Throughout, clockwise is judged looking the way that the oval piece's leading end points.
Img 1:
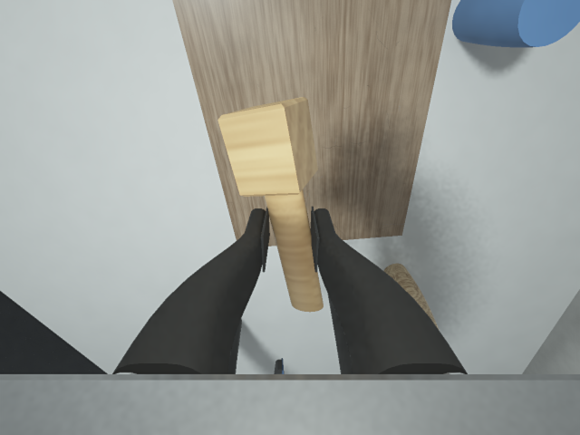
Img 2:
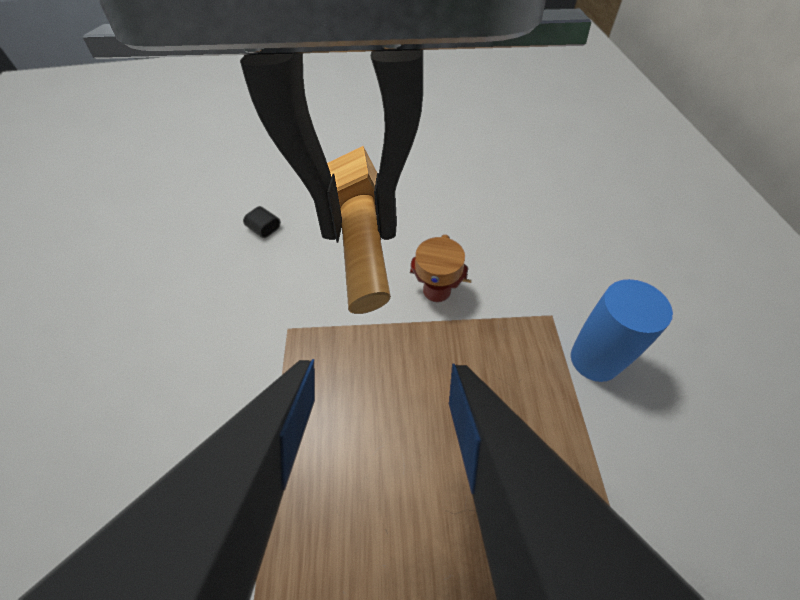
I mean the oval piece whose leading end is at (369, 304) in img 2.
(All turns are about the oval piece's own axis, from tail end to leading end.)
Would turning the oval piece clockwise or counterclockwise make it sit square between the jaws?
counterclockwise
